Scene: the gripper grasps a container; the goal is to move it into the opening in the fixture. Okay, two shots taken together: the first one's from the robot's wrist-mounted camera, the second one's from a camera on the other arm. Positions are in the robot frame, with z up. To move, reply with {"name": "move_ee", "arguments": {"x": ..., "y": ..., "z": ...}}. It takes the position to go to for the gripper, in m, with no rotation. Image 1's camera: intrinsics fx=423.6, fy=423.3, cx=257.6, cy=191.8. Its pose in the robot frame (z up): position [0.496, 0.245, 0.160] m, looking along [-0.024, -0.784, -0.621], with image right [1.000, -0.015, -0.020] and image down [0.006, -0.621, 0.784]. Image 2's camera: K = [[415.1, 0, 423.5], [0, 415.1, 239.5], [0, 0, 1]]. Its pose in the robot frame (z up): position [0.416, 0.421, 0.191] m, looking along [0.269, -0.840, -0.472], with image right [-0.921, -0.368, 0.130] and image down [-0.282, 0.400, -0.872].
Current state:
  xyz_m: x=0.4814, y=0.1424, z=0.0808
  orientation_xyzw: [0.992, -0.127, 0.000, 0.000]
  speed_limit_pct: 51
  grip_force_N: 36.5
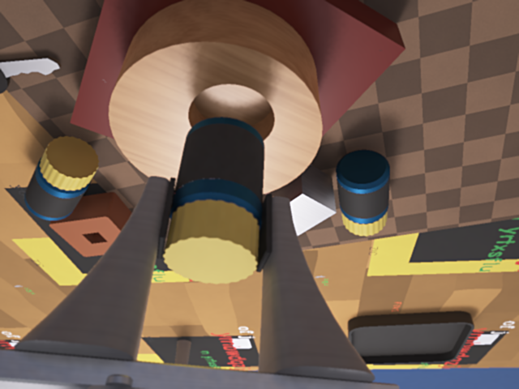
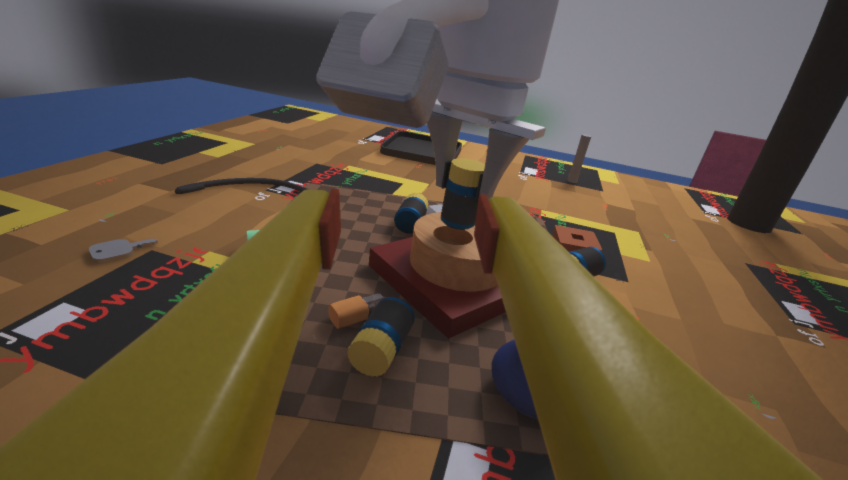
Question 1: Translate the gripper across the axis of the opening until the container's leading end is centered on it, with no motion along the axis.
{"name": "move_ee", "arguments": {"x": 0.4828, "y": 0.1429, "z": 0.0808}}
